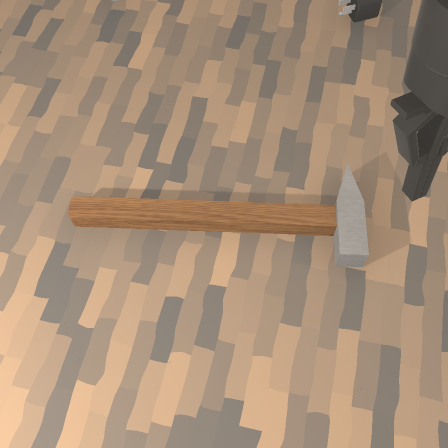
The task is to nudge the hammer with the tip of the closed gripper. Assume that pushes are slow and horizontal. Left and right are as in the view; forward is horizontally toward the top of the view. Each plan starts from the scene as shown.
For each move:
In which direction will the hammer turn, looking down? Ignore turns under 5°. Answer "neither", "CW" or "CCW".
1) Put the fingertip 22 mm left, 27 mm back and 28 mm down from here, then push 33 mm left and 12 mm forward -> neither
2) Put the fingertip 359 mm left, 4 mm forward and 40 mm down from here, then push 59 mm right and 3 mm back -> neither
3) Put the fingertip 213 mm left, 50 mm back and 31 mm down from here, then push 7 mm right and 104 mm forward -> CW
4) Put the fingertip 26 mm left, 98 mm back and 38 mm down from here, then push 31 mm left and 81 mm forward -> CCW
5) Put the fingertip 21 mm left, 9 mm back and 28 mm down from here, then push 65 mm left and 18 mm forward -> CCW
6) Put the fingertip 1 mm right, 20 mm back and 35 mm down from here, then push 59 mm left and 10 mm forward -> neither
